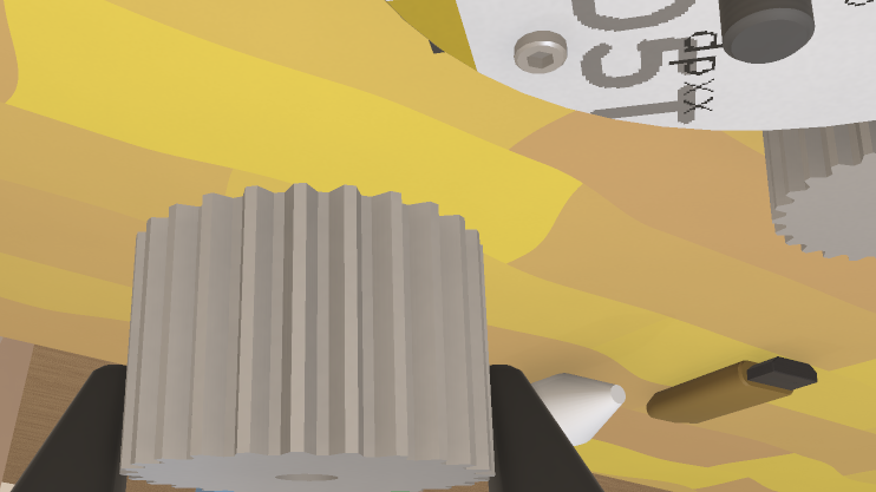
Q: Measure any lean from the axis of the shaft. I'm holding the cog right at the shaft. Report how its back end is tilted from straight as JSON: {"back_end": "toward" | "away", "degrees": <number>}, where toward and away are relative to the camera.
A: {"back_end": "away", "degrees": 6}
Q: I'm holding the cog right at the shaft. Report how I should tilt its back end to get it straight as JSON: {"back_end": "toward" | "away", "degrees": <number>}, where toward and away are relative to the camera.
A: {"back_end": "toward", "degrees": 6}
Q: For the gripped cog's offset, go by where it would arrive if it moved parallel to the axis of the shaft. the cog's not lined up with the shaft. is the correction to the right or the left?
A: to the right
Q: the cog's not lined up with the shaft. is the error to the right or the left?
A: to the left
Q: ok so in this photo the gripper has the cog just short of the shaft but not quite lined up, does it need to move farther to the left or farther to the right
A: farther to the right
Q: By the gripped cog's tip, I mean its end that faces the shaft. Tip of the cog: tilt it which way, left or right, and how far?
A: 5° to the right
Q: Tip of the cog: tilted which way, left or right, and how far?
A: 5° to the left
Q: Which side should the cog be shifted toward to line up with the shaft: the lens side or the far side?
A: the lens side
